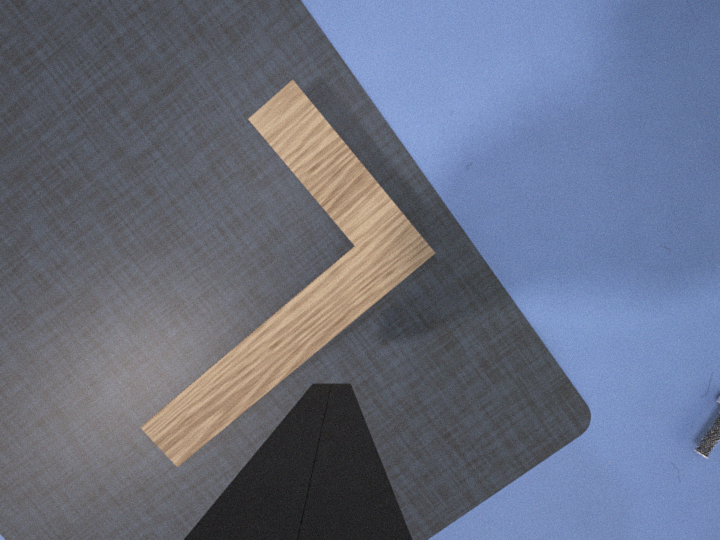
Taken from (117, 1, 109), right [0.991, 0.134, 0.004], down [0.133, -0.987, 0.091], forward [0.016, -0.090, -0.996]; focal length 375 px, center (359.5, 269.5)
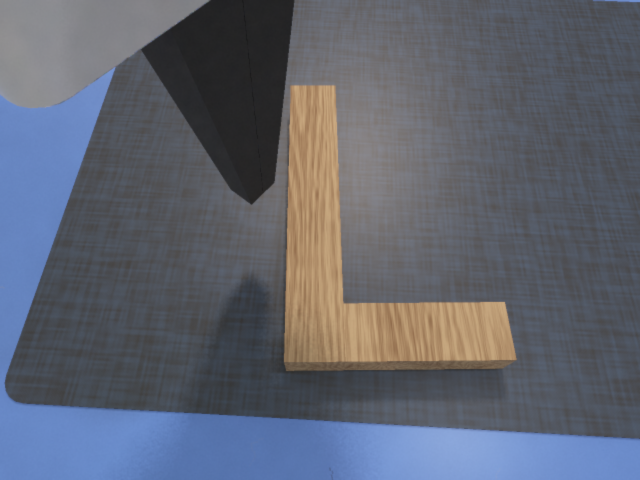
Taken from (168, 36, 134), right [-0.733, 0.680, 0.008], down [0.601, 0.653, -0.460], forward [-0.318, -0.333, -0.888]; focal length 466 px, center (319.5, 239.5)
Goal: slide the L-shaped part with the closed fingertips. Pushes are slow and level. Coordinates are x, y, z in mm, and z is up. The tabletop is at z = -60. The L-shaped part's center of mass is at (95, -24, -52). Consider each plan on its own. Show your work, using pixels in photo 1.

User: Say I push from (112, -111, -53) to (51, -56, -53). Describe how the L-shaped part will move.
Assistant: Center of mass: (299, 285)
Path: (314, 478) to (191, 342)
Looking along the push, its line passes 53 mm left of the center of mass.
Pushing on the left turns it clockwise.
Answer: It slides, and turns clockwise by about 25° (seen from above).

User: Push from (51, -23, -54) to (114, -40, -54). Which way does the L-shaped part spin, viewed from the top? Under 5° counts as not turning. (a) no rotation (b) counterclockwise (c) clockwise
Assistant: Center of mass: (299, 285)
Path: (199, 269) to (338, 325)
Looking along the push, its line passes 10 mm right of the center of mass.
Pushing on the right turns it counterclockwise.
Answer: b

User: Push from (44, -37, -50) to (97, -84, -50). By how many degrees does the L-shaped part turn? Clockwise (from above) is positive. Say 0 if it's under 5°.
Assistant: Center of mass: (299, 285)
Path: (177, 299) to (286, 420)
Looking along the push, its line passes 43 mm right of the center of mass.
Pushing on the right turns it counterclockwise.
Answer: -31

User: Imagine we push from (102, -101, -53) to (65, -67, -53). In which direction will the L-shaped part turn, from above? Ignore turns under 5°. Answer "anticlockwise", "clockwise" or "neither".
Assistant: Center of mass: (299, 285)
Path: (294, 453) to (220, 372)
Looking along the push, its line passes 52 mm left of the center of mass.
Pushing on the left turns it clockwise.
Answer: clockwise

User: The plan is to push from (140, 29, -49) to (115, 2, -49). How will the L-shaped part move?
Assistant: Center of mass: (299, 285)
Path: (421, 174) to (354, 231)
Looking along the push, its line passes 3 mm right of the center of mass.
That leaves almost no lever to turn it.
Answer: It slides along with almost no turn.
